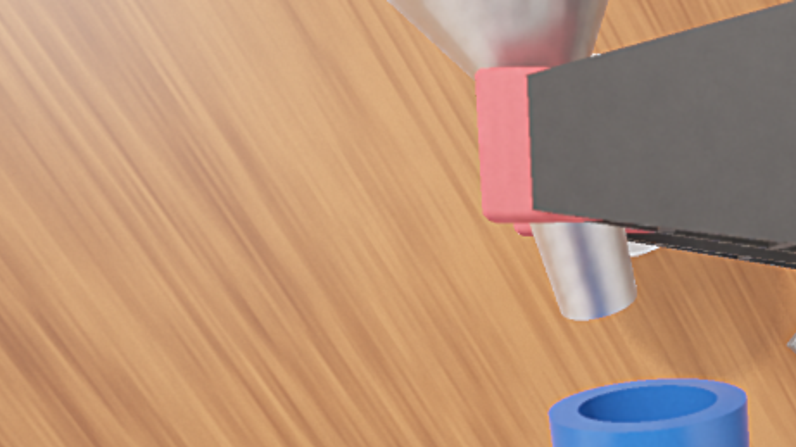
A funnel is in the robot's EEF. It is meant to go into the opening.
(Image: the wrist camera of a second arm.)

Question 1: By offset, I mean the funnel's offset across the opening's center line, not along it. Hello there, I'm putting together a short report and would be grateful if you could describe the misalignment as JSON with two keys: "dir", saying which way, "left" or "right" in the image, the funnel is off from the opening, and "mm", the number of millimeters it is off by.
{"dir": "left", "mm": 4}
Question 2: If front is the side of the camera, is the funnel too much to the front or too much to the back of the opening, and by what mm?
Too much to the back, 17 mm.
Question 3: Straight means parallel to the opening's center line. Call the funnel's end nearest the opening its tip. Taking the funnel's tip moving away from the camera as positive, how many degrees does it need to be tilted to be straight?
-15°
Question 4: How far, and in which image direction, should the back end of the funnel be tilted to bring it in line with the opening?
8° to the right
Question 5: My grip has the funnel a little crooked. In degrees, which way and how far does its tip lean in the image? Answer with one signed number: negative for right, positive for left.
-8°
